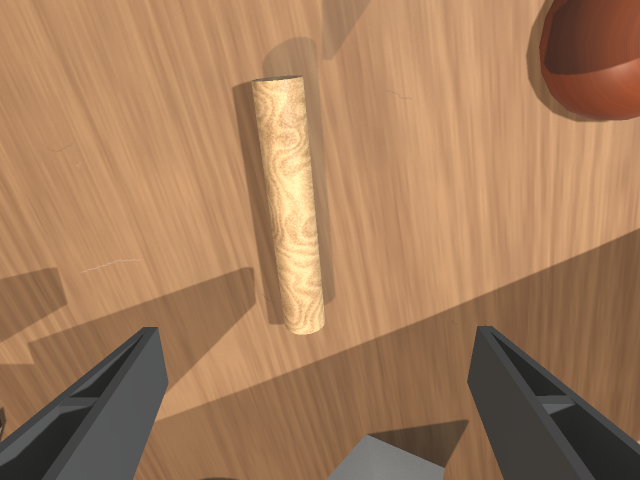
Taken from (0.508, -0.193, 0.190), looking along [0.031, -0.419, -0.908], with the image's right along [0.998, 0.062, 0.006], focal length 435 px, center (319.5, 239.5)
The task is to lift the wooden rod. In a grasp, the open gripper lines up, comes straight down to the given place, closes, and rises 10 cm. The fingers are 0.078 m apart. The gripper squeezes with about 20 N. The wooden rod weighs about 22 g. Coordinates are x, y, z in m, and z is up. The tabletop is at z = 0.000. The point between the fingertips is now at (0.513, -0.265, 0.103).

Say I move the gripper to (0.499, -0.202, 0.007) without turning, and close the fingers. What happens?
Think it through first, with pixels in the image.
Open fingertips: (192, 63) and (391, 63)
Their height above the table: 0.007 m
Way in: clear.
The fingers overlap it by 0.014 m from their tips.
Width at the pads: 0.019 m
Once gripped, the pads press on it head-on.
Weight: about 22 g
Center of mass: (292, 215), 0.057 m horizontally from the middle of where it's gripped
The pads can hold that.
Answer: It's held firmly, and lifts cleanly.

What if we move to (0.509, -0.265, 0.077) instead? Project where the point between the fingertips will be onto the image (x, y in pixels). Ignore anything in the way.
(304, 298)

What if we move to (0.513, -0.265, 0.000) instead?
(317, 210)

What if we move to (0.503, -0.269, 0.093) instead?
(283, 342)

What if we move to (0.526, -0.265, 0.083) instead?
(363, 313)

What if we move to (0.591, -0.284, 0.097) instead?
(582, 407)

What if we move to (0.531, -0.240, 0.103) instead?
(405, 271)

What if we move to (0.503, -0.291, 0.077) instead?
(283, 367)

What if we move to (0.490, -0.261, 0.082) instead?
(238, 293)
